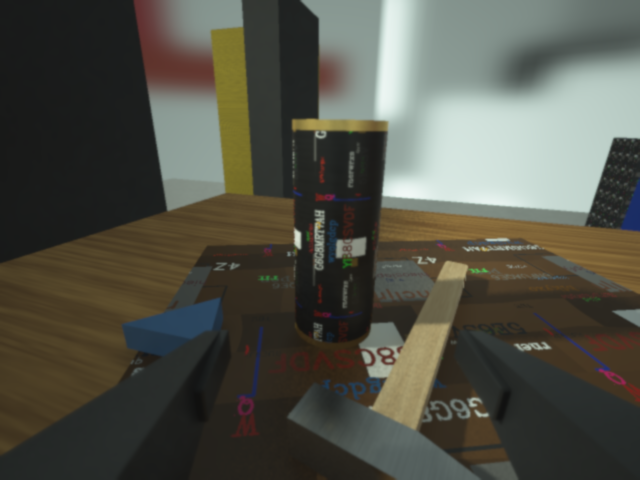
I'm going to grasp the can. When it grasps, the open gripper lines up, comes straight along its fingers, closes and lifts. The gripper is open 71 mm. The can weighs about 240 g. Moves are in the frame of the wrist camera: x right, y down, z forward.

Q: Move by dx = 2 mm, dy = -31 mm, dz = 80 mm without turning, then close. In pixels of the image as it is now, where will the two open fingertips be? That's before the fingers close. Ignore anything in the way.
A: [275, 242] and [398, 243]

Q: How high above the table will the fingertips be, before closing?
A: 68 mm

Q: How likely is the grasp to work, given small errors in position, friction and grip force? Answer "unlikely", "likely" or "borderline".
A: unlikely

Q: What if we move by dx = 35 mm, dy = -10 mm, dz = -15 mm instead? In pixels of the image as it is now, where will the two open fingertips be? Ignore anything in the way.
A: [347, 323] and [613, 324]

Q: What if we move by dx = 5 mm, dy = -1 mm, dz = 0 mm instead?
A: [248, 339] and [473, 339]
